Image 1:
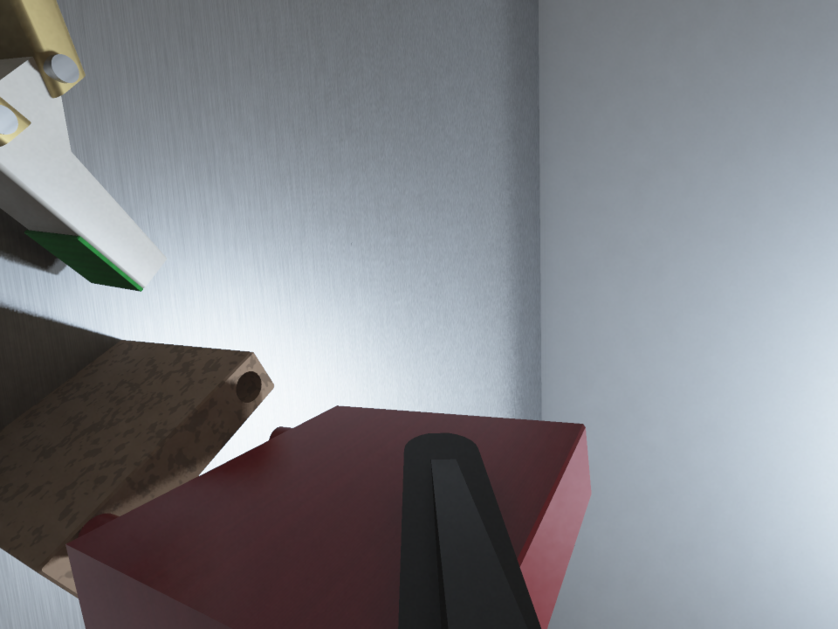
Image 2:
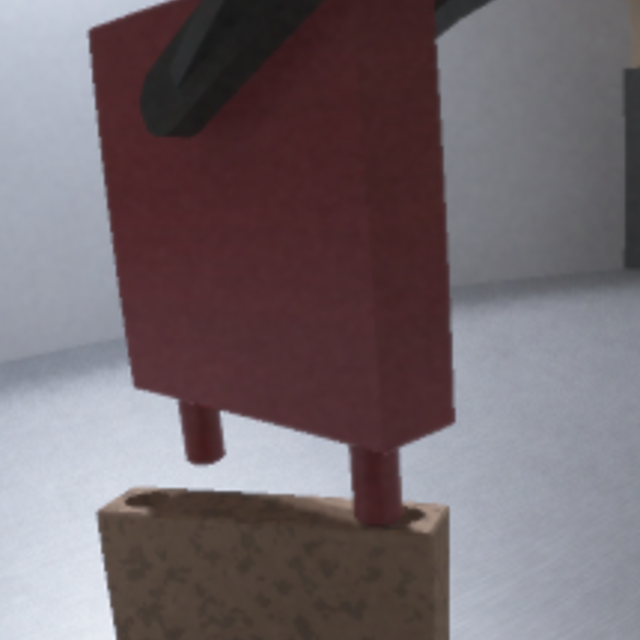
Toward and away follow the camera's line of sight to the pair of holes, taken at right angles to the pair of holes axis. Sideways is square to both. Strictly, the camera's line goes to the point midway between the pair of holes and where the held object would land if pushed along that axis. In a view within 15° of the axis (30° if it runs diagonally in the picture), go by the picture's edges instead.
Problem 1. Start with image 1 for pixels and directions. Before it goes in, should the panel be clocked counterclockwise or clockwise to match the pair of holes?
counterclockwise

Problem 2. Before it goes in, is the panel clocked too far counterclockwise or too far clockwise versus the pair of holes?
clockwise

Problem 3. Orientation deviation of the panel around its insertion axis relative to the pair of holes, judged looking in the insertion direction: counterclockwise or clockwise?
clockwise

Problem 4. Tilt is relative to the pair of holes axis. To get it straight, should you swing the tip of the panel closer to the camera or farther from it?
closer

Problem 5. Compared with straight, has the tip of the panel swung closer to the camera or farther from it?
farther

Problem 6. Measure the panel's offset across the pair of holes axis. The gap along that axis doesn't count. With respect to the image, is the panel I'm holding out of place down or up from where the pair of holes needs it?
down

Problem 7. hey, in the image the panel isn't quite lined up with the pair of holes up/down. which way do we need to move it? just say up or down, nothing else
up

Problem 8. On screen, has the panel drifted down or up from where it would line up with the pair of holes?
Down

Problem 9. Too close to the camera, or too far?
Too far.

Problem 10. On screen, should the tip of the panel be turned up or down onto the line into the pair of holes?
up

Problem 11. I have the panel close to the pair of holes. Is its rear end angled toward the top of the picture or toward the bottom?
Top
